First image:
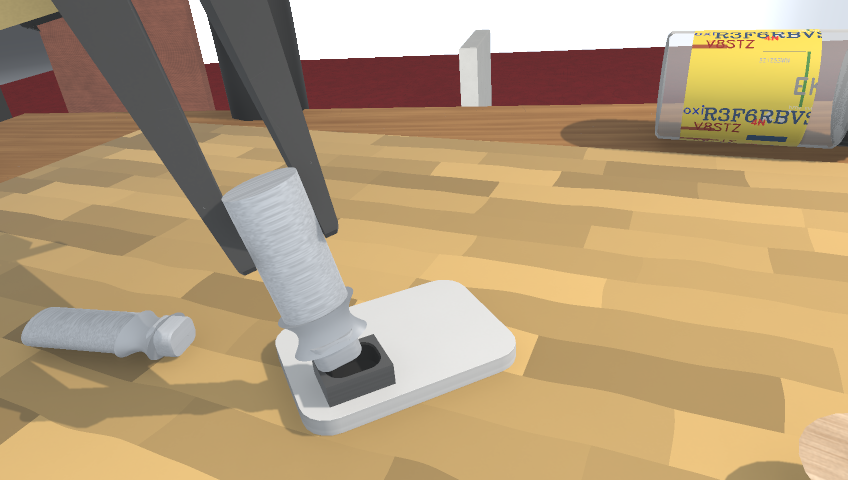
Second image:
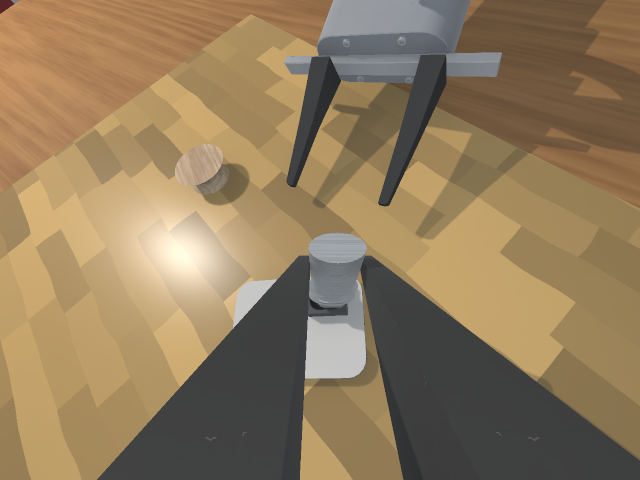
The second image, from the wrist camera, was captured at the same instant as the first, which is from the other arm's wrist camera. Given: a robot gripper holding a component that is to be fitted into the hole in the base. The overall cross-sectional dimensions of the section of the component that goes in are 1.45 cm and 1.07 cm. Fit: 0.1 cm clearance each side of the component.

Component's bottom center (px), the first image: (338, 355)
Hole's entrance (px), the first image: (351, 359)
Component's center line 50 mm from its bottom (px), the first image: (275, 219)
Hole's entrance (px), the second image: (325, 296)
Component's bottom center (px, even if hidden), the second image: (331, 297)
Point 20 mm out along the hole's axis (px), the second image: (318, 285)
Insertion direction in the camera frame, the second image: [0.20, 0.43, 0.88]
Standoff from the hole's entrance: 2.1 mm
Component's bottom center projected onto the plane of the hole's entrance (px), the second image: (332, 298)
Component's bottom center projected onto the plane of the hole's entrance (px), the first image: (339, 360)
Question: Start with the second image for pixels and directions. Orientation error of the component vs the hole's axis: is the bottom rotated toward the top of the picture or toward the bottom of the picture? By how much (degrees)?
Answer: Down, 0.8°
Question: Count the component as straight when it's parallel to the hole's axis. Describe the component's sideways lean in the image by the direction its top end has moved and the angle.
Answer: Right, 11.4°
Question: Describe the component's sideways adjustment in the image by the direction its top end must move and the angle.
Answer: Left, 11.4°
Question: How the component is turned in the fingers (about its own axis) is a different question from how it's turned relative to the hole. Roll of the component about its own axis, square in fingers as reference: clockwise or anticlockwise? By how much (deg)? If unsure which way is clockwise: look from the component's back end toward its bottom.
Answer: Clockwise, 0.5°
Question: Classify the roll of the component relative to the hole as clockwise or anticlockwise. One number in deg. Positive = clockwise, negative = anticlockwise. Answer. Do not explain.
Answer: 0.5
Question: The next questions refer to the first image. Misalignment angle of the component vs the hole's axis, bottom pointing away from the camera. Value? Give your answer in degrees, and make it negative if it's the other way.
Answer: 3.1
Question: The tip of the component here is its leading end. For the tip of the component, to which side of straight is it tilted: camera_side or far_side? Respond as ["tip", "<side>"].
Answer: ["tip", "far_side"]
